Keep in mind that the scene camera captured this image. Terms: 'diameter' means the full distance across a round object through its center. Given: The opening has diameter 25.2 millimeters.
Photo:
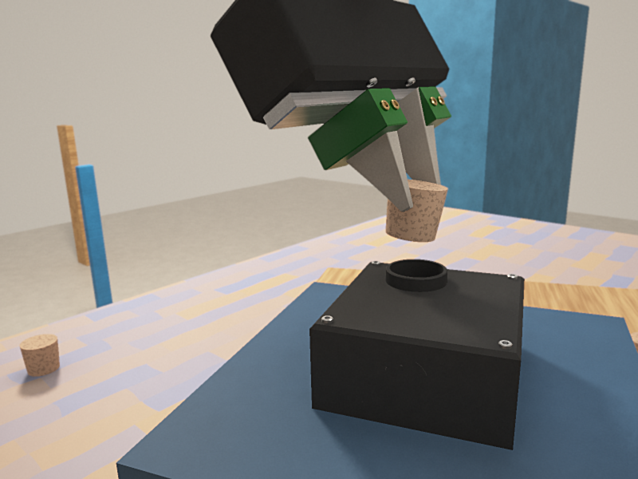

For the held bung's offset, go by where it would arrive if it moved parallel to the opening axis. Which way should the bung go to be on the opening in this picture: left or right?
right
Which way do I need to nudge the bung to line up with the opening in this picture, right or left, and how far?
Right, 3.3 mm
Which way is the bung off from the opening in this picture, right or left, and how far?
Left, 3.3 mm
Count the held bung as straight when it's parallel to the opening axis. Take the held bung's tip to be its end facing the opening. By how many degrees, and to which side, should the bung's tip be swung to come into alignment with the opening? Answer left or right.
7.5 degrees, right
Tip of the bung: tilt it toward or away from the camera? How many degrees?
Away, 1.9°
